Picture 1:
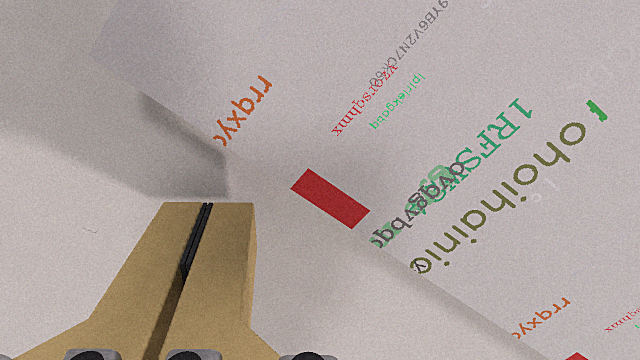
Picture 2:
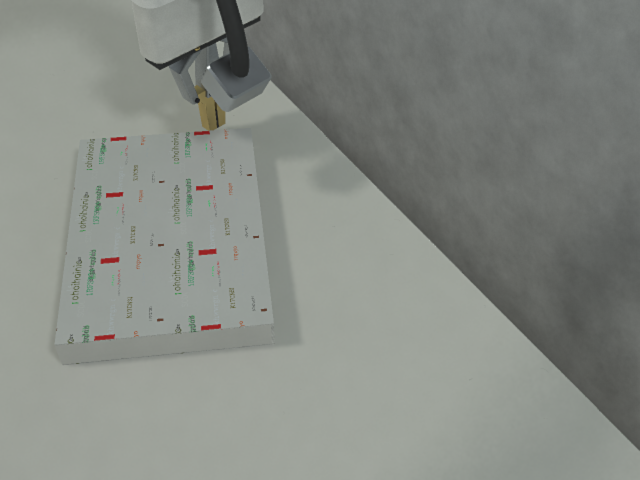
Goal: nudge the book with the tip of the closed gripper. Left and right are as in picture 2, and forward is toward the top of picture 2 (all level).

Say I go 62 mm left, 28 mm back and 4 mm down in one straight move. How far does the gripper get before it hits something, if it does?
About 48 mm
